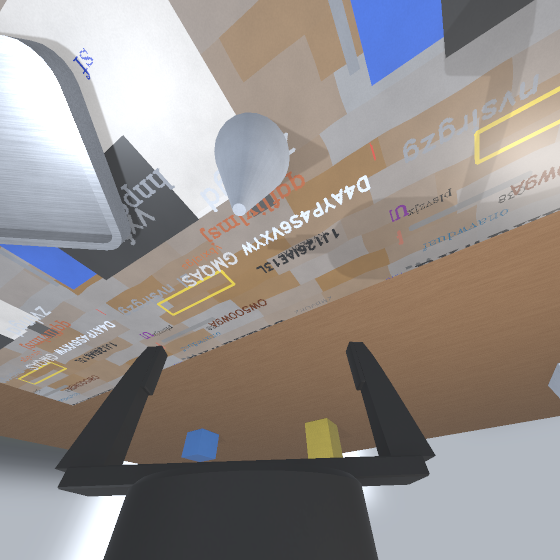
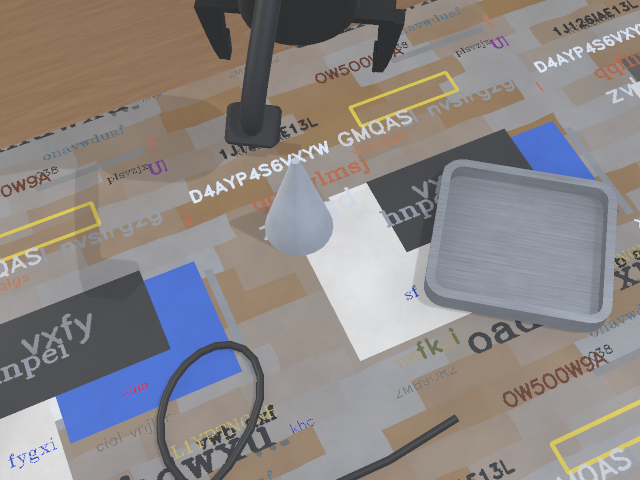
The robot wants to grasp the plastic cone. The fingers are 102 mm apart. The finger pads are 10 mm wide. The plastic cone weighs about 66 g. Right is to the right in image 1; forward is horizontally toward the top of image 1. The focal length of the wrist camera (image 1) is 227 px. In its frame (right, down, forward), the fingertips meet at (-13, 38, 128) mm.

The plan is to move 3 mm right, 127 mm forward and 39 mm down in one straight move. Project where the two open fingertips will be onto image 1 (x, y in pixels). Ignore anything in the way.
(89, 24) and (400, 29)

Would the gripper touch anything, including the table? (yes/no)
no

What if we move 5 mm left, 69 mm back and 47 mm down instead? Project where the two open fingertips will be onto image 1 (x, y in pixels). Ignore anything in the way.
(202, 346) and (313, 343)

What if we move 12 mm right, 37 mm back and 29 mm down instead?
(211, 342) and (343, 340)

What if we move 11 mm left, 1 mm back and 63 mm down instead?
(180, 277) and (312, 276)

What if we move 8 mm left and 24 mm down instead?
(165, 317) and (325, 314)

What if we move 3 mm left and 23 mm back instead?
(172, 370) and (335, 366)

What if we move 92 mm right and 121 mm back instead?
(310, 420) and (420, 417)

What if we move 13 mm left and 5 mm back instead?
(145, 355) and (323, 351)

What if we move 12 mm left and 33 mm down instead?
(165, 306) and (317, 304)
